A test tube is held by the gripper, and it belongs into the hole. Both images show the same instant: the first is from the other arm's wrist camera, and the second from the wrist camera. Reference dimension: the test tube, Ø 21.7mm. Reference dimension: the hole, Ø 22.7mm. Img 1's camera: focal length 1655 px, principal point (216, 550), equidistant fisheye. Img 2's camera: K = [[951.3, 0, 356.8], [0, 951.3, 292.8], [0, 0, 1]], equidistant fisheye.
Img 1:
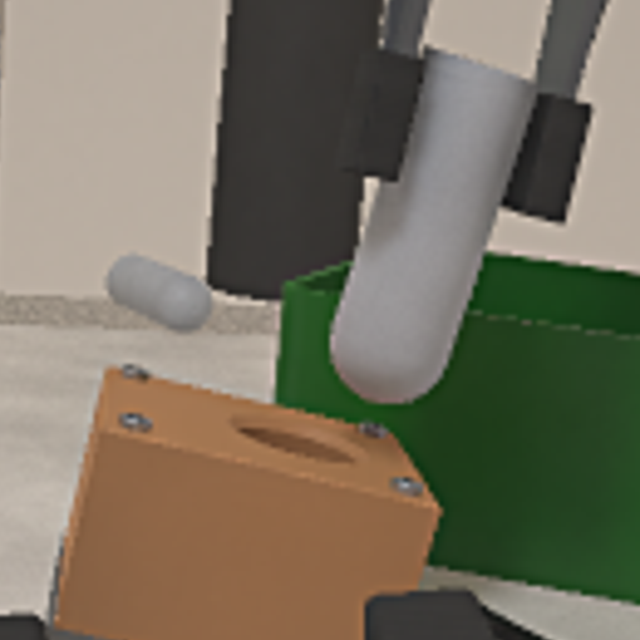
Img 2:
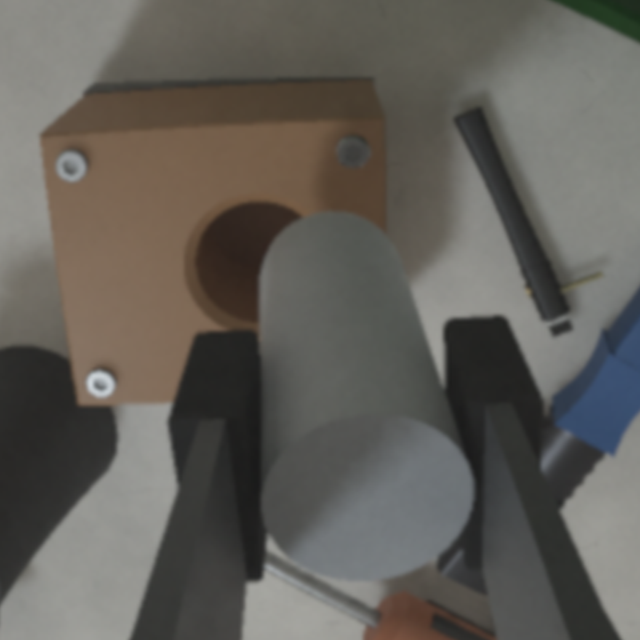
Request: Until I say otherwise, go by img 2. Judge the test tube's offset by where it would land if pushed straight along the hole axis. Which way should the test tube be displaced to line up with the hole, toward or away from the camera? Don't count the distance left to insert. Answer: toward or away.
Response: away

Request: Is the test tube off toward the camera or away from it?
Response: toward

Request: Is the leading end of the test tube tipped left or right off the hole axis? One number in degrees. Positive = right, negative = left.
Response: -2.5

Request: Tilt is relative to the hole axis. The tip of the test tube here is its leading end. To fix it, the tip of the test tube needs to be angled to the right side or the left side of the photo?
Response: It needs to be angled to the right side.

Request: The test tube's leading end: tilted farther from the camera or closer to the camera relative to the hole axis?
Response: Closer

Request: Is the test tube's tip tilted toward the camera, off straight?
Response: Yes.
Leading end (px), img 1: (371, 398)
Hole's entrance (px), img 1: (299, 438)
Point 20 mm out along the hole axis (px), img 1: (328, 332)
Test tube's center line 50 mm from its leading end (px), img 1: (458, 137)
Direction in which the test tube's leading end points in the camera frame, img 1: [-0.29, 0.90, 0.33]
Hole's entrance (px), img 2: (259, 267)
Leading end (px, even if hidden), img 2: (328, 255)
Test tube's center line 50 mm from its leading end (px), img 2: (356, 429)
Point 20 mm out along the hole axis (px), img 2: (253, 314)
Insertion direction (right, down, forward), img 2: [-0.05, -0.39, 0.92]
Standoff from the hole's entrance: 9 mm
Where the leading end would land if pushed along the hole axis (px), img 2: (326, 236)
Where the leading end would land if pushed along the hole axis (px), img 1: (358, 446)
